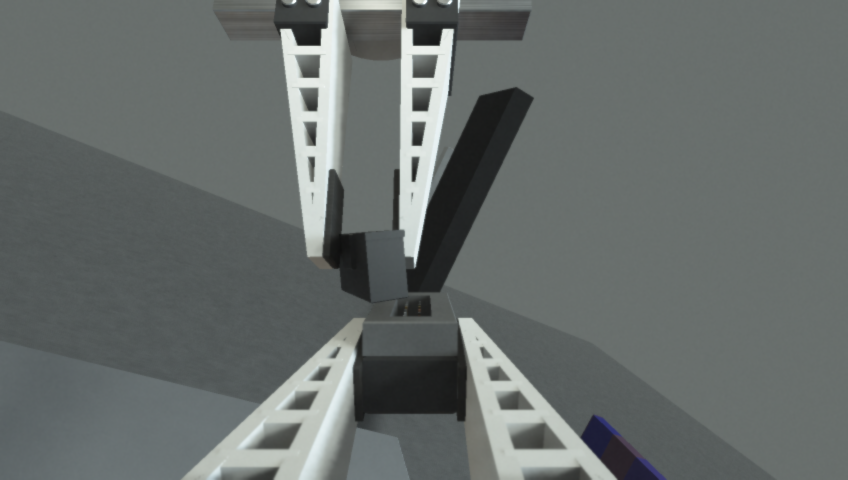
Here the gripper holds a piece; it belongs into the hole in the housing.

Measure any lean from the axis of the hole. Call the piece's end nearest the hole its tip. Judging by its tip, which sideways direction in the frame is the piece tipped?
Right
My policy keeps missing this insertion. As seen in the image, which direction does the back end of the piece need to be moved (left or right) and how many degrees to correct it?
Right, 5 degrees
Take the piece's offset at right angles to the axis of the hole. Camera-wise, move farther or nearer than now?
Nearer
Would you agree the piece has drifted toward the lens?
No
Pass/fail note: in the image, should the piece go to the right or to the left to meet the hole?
To the right
